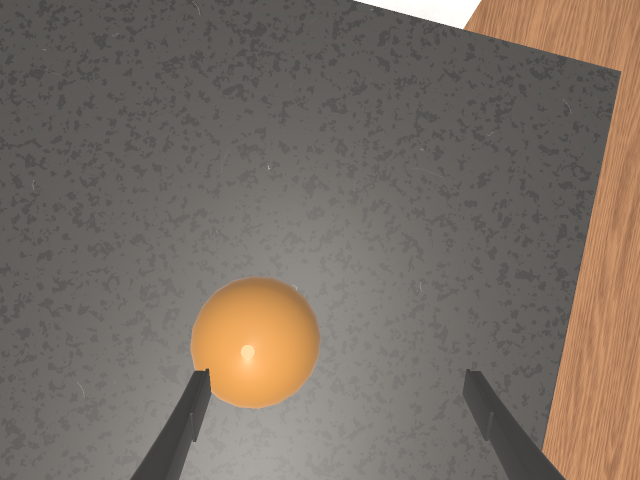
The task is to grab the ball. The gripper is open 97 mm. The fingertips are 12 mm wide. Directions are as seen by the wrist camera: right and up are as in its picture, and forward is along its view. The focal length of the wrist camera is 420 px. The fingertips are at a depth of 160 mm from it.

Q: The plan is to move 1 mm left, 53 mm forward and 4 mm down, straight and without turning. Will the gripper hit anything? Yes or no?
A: Yes

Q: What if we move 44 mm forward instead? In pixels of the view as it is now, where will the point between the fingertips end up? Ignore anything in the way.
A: (334, 350)

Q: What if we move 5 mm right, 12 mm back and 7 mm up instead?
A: (354, 373)

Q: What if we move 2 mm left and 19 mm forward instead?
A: (332, 366)

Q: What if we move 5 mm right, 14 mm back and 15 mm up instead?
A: (355, 352)
